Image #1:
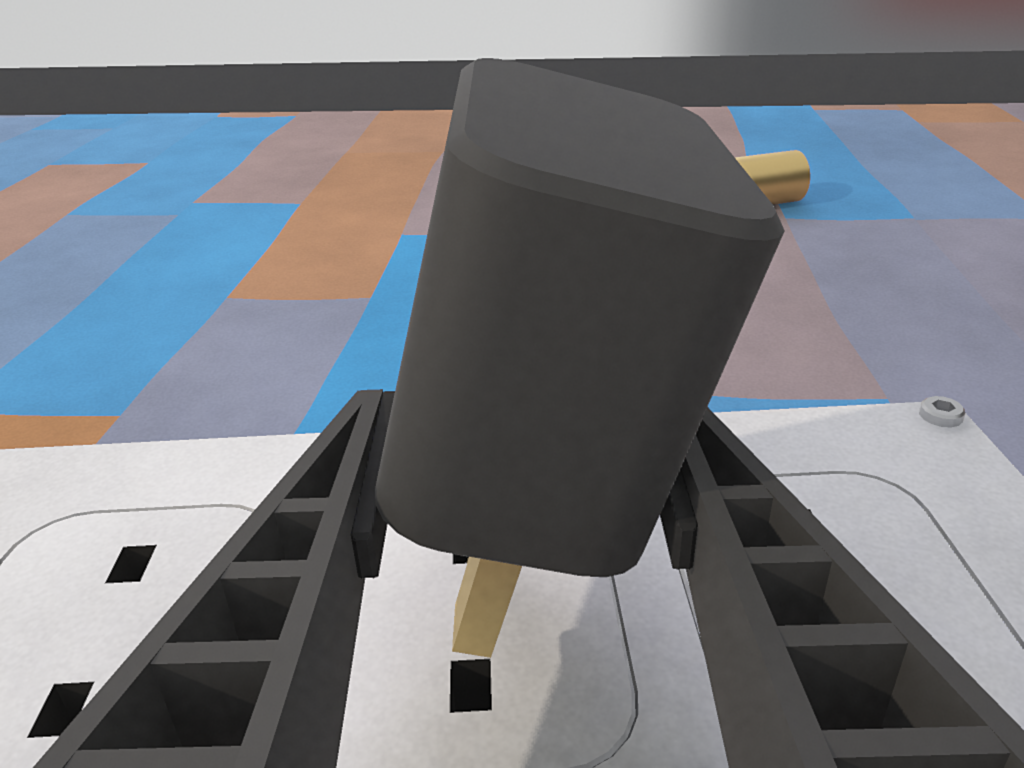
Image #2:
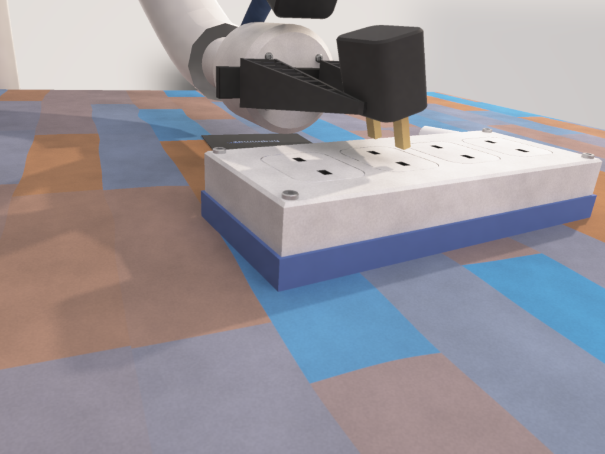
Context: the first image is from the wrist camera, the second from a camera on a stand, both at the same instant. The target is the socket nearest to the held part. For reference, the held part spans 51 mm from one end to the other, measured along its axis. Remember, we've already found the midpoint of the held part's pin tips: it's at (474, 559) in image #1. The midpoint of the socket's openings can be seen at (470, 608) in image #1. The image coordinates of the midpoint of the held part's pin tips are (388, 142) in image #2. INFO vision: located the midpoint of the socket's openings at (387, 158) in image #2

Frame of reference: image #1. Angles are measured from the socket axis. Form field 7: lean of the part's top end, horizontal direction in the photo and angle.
Right, 16°
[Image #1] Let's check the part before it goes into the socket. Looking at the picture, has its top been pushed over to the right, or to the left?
Right
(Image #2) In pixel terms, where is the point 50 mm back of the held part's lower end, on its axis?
(377, 33)
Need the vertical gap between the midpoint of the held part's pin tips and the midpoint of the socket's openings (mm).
7.8 mm
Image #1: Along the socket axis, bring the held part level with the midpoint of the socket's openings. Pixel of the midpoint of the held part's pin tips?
(478, 607)
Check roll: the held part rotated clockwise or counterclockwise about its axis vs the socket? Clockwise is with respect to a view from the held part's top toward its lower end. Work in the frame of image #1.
clockwise
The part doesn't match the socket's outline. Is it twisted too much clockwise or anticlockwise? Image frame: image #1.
clockwise
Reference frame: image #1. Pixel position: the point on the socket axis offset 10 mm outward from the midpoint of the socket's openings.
(465, 546)
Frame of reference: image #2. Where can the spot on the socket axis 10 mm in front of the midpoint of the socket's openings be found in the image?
(390, 137)
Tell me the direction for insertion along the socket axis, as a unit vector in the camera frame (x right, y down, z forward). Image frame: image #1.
[0.03, 0.85, 0.53]
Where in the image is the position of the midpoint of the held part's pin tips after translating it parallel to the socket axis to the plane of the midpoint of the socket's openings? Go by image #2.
(386, 158)
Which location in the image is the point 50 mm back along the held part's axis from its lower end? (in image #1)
(602, 132)
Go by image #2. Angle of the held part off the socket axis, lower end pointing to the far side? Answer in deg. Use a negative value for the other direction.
10
